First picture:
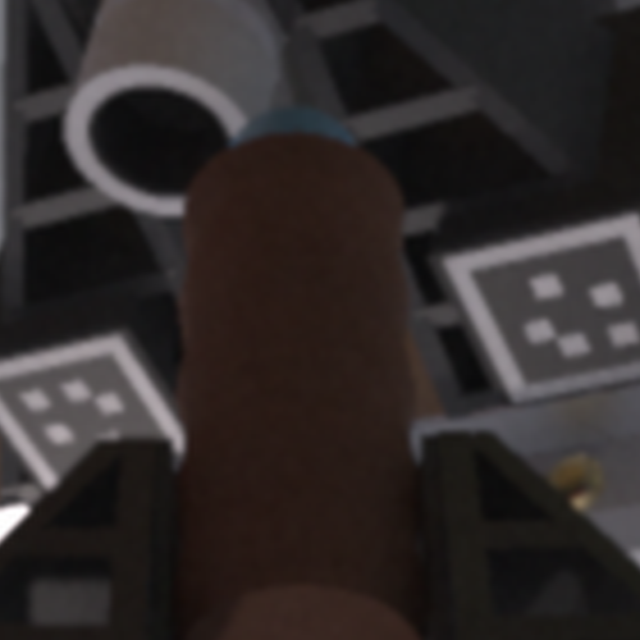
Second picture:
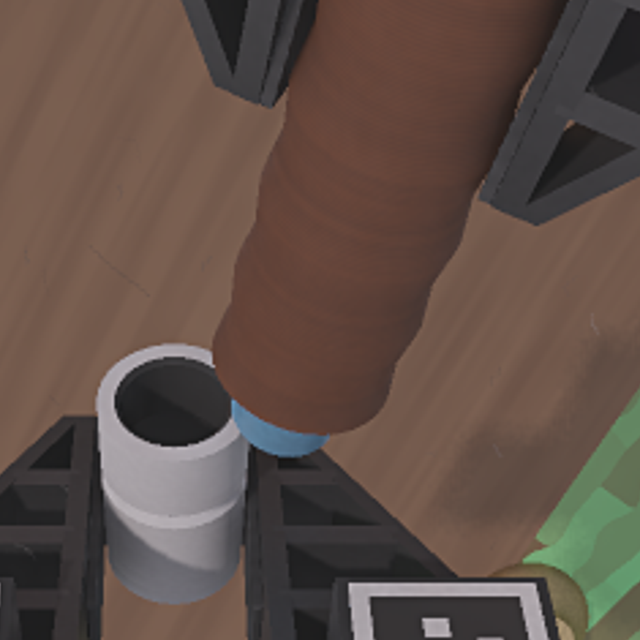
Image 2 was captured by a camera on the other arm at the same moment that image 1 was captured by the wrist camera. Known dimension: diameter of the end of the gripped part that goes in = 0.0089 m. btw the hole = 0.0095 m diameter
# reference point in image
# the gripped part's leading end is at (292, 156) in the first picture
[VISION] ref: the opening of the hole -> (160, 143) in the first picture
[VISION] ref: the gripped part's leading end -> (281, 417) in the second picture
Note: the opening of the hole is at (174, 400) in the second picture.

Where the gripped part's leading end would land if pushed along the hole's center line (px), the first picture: (294, 144)

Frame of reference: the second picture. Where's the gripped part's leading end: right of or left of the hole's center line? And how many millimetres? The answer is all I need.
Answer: Right, 9.3 mm

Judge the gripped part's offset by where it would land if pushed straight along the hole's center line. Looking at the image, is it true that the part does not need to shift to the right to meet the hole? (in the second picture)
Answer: Yes
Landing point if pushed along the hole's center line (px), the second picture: (280, 427)
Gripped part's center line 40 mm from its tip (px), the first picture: (300, 595)

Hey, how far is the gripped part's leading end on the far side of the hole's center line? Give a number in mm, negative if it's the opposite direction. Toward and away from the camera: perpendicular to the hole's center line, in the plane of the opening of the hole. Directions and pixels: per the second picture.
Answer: -2.5
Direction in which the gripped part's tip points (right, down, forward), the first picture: [-0.02, -0.77, 0.63]
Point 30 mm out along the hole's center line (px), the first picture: (71, 468)
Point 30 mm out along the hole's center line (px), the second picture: (174, 113)

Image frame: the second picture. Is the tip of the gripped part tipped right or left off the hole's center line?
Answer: Left
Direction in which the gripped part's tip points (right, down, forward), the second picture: [-0.18, 0.59, 0.78]
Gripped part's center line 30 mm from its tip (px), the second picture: (388, 133)
